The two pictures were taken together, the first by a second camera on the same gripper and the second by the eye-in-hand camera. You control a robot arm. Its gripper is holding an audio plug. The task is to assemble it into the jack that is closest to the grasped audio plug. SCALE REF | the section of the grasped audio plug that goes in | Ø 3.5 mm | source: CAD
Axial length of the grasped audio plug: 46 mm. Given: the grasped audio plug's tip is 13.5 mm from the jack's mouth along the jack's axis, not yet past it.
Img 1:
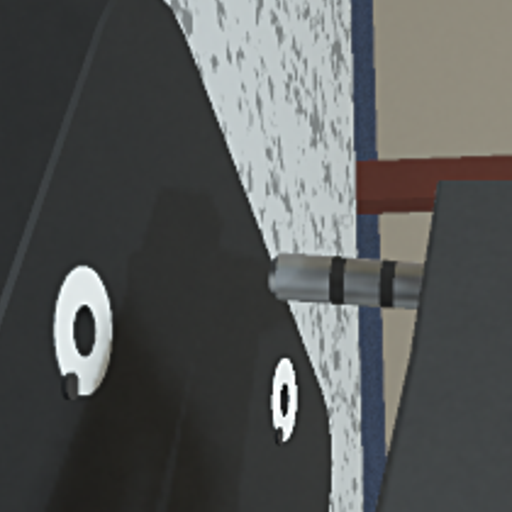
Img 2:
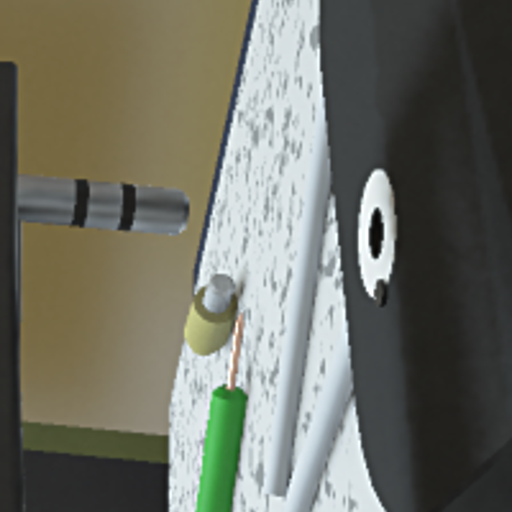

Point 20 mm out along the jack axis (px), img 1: (365, 335)
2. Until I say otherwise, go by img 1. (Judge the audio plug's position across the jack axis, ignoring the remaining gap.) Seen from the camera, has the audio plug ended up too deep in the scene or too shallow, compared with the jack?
Too shallow
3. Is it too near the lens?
Yes
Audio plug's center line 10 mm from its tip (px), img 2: (54, 200)
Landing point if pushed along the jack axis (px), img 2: (361, 217)
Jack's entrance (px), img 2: (376, 233)
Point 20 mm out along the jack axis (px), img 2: (103, 227)
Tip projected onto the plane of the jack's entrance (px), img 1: (79, 271)
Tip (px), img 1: (272, 275)
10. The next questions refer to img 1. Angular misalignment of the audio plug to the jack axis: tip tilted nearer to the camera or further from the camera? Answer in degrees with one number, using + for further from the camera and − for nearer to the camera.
-6
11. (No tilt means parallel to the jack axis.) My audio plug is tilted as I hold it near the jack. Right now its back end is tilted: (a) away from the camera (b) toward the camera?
a
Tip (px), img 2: (185, 212)
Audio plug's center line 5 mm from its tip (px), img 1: (344, 281)
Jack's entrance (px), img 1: (84, 331)
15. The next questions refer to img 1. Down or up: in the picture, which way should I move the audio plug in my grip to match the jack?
down
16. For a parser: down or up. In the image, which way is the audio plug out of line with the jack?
up
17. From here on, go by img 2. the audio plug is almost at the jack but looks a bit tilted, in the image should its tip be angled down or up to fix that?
its tip should be angled up.
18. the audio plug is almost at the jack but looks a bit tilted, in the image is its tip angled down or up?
its tip is angled down.
